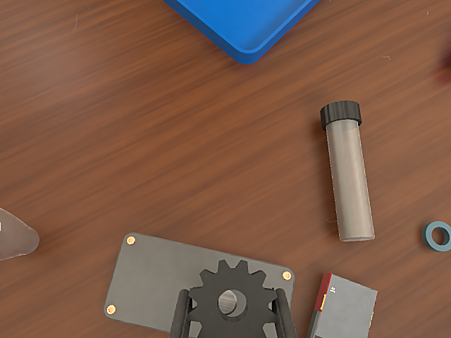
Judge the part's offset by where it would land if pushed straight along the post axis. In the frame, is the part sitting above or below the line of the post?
Above
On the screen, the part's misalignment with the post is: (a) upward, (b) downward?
(a) upward
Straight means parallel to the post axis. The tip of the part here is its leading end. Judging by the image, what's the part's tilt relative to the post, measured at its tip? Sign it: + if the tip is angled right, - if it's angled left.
3°
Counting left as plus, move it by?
3.0 mm
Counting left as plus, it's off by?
-3.0 mm
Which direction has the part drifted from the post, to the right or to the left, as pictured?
It has drifted to the right.
